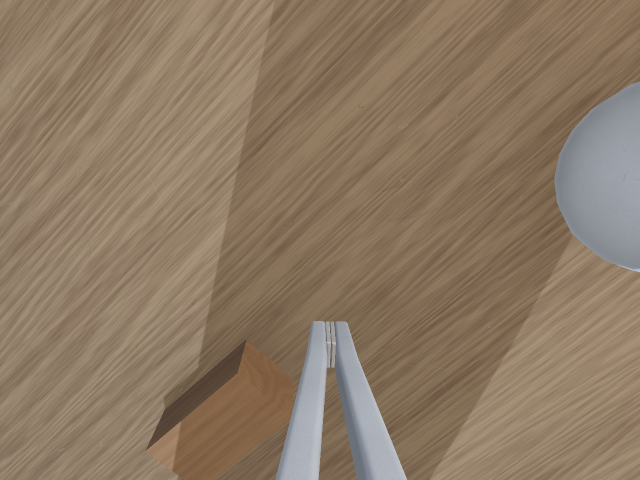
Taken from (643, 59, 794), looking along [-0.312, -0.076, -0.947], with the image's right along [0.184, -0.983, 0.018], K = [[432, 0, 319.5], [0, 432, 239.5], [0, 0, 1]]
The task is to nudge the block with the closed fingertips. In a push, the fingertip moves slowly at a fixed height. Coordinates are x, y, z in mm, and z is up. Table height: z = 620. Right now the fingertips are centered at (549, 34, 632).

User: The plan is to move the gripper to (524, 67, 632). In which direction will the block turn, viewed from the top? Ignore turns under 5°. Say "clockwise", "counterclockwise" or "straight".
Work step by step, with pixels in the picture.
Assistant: The push goes from (329, 333) to (244, 370).
In the picture, it goes mostly left.
The center of mass is at (223, 413).
The push's line passes above the center of mass.
Pushing left, above the center of mass, turns it counterclockwise.
Answer: counterclockwise
